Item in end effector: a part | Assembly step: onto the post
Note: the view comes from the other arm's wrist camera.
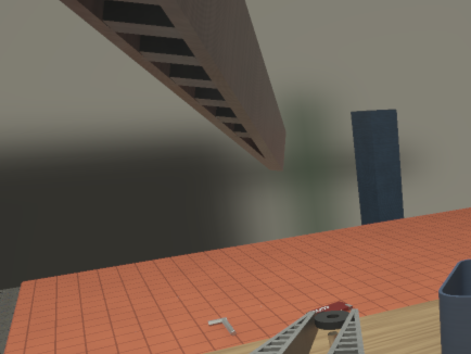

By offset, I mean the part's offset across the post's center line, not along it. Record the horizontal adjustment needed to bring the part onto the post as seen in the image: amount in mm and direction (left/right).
1.1 mm left
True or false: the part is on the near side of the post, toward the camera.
True
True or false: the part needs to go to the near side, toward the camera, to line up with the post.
False
